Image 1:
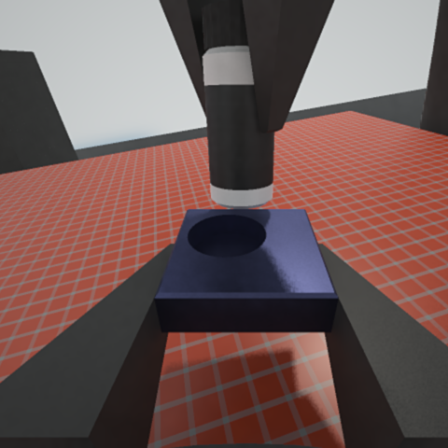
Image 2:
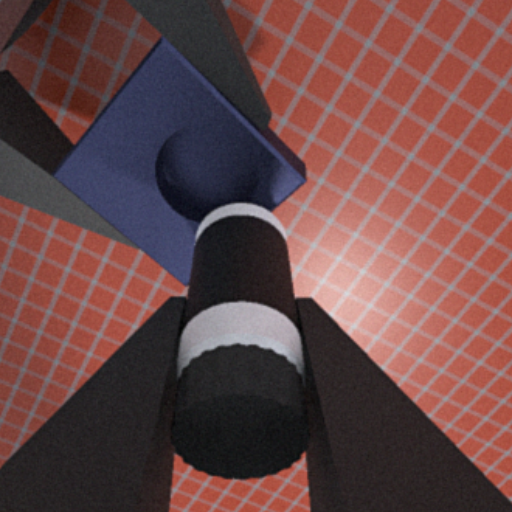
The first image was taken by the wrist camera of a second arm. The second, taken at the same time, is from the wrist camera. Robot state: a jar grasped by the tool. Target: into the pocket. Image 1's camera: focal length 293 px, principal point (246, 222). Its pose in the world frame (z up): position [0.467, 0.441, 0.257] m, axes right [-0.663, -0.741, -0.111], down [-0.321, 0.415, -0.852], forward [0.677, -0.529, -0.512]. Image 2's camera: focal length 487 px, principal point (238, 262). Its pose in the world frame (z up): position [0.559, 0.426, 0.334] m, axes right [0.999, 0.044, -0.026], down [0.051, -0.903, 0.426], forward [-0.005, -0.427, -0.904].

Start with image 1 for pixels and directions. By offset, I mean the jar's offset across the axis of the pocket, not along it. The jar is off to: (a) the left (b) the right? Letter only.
b
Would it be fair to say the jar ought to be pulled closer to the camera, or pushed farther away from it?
pulled
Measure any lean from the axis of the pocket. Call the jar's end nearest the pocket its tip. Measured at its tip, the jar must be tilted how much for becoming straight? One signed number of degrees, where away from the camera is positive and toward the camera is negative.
+7°
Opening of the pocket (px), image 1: (227, 233)
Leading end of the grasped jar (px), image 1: (241, 199)
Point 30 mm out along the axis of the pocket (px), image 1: (224, 158)
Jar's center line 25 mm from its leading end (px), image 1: (241, 141)
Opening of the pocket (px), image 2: (206, 176)
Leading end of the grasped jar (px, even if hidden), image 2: (241, 240)
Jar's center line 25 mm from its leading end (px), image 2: (240, 291)
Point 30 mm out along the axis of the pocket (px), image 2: (187, 220)
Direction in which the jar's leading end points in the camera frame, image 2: [0.01, -0.57, 0.82]
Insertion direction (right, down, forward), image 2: [0.10, -0.50, 0.86]
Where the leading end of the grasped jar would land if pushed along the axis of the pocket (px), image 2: (242, 233)
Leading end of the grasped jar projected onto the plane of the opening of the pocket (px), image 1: (242, 209)
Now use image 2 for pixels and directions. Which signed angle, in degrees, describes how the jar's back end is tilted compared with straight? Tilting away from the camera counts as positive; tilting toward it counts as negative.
+3°
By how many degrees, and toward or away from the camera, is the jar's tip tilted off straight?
3 degrees, toward the camera.
